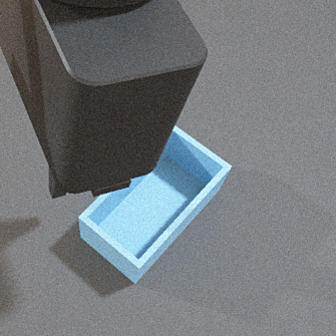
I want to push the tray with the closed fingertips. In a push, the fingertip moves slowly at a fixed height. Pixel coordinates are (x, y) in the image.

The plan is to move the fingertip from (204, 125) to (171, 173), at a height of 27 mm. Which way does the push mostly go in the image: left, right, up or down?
down

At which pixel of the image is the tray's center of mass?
(153, 205)

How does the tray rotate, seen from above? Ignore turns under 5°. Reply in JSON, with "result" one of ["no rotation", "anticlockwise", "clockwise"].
{"result": "no rotation"}
